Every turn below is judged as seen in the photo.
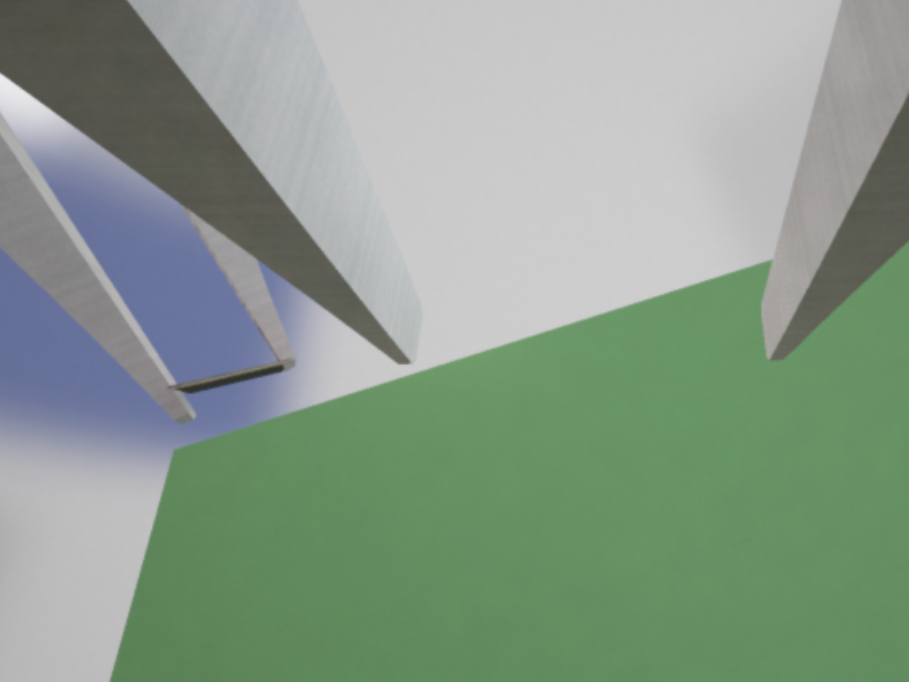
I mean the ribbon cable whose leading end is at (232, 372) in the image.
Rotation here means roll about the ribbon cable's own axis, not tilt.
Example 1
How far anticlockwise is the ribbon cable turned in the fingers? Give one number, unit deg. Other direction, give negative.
-15
